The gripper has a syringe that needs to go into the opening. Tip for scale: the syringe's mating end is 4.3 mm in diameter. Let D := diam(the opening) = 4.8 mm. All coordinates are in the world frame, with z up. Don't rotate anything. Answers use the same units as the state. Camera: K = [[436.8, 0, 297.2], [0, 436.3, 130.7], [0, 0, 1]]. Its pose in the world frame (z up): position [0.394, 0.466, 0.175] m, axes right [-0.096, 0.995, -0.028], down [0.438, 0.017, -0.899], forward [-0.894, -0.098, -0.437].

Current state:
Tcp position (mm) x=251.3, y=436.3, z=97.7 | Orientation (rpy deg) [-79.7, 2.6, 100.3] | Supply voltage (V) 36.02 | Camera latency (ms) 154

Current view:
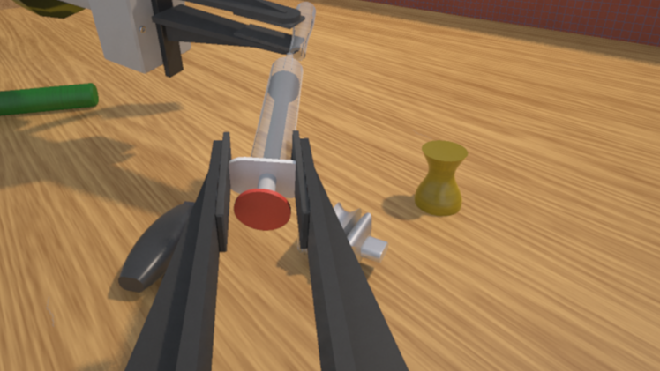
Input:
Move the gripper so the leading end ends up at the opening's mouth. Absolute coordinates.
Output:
x=242.1, y=439.2, z=95.6
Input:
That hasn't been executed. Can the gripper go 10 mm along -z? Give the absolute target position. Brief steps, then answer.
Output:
Now at x=251.3, y=436.3, z=97.7
Move by x=0.0, y=0.0, z=-10.0
x: 251.3 + 0.0 = 251.3
y: 436.3 + 0.0 = 436.3
z: 97.7 - 10.0 = 87.7
Final answer: x=251.3, y=436.3, z=87.7
